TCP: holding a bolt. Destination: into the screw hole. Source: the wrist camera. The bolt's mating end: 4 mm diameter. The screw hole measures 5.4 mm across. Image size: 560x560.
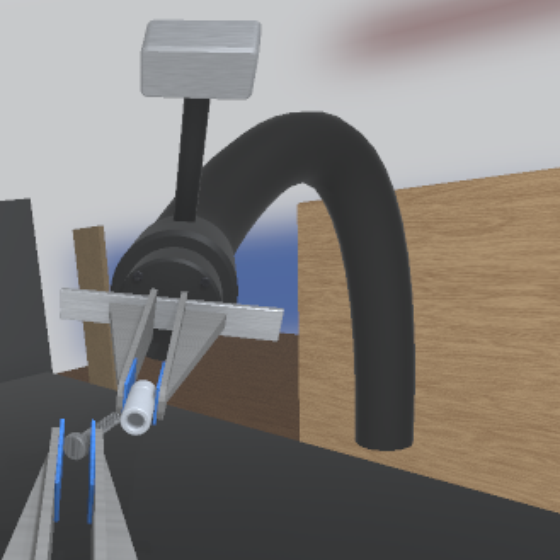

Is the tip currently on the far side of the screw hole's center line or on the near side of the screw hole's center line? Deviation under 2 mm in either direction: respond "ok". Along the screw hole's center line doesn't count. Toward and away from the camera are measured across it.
ok
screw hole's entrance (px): (135, 422)
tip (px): (115, 417)
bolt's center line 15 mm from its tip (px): (92, 433)
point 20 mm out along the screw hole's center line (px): (126, 450)
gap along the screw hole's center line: 4.3 mm
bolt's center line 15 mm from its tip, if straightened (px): (107, 438)
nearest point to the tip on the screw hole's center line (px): (133, 427)
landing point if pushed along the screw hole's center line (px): (117, 412)
